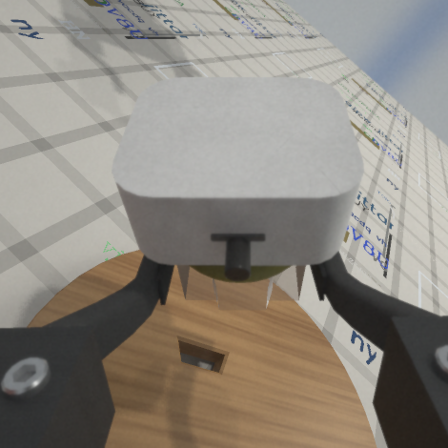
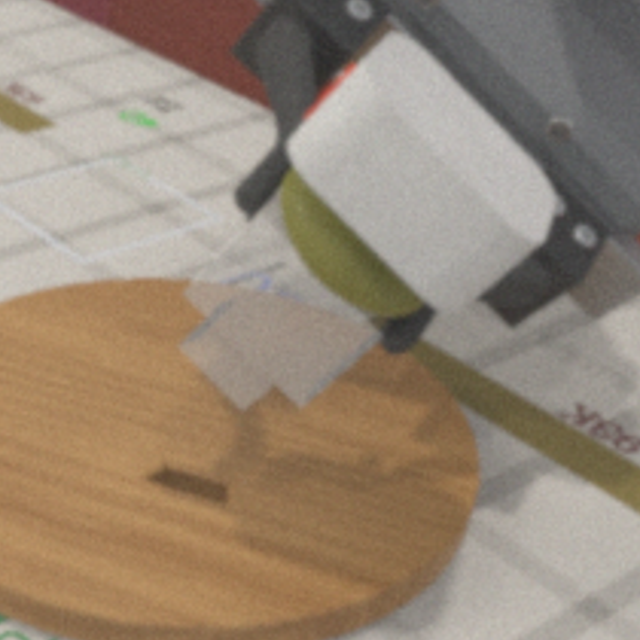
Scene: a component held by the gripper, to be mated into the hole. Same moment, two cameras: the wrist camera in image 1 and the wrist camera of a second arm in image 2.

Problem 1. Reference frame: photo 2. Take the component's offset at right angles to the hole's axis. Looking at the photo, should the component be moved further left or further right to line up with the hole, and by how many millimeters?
Further left, 2 mm

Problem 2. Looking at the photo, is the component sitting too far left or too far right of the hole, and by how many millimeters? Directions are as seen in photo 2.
Too far right, 2 mm

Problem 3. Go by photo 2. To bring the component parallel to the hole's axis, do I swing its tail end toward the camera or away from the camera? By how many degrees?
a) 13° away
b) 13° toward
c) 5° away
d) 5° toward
c

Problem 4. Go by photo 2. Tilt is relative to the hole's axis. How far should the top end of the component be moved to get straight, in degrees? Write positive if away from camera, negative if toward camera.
+5°

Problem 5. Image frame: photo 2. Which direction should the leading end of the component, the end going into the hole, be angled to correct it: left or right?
right

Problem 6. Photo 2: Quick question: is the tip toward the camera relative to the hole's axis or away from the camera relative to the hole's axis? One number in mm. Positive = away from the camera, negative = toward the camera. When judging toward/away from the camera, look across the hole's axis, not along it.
-4

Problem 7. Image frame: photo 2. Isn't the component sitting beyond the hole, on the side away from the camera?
No

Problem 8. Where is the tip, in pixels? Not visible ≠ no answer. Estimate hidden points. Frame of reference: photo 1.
x=242, y=301

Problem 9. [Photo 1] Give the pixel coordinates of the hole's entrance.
x=202, y=356

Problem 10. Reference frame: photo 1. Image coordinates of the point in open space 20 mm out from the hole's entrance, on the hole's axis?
x=237, y=327

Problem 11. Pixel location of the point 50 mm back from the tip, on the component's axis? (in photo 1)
x=240, y=168

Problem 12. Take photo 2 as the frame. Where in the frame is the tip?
x=214, y=373

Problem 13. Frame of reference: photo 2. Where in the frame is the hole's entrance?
x=192, y=481

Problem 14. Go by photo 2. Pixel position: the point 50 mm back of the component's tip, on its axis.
x=419, y=177

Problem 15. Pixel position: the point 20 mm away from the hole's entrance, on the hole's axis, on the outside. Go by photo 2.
x=201, y=395

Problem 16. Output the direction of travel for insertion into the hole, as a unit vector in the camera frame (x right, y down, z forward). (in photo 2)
[-0.03, 0.77, 0.64]

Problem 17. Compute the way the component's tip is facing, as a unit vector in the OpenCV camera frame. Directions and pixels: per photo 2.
[-0.58, 0.53, 0.62]

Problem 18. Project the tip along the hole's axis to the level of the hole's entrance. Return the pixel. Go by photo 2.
x=201, y=494

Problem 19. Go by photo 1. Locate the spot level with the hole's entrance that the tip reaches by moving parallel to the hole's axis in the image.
x=194, y=343

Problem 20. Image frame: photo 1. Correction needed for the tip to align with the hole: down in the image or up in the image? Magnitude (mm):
Down, 5 mm

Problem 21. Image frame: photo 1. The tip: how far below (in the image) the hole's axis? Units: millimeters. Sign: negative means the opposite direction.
-5

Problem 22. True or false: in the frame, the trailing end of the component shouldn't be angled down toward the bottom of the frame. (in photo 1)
False

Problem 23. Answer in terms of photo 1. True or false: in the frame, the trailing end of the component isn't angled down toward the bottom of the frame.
True
